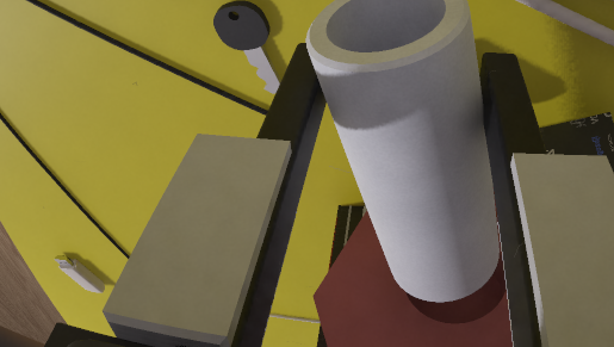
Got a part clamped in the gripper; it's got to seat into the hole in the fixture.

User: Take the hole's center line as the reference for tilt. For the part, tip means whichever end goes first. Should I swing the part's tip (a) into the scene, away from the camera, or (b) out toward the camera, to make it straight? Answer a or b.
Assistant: a
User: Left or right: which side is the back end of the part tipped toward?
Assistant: Left
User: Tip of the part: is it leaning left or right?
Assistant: Right.
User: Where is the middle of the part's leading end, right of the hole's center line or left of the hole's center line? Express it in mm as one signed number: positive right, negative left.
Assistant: -5
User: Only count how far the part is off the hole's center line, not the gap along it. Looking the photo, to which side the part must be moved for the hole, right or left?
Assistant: Right
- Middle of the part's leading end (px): x=444, y=254
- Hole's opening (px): x=455, y=275
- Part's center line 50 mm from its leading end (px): x=421, y=161
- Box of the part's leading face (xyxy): [390, 210, 499, 301]
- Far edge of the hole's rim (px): x=456, y=231
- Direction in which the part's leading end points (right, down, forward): [0.23, 0.78, 0.58]
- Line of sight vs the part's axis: 34°
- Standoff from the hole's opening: 17 mm
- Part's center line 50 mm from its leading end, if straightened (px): x=444, y=169
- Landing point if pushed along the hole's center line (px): x=443, y=274
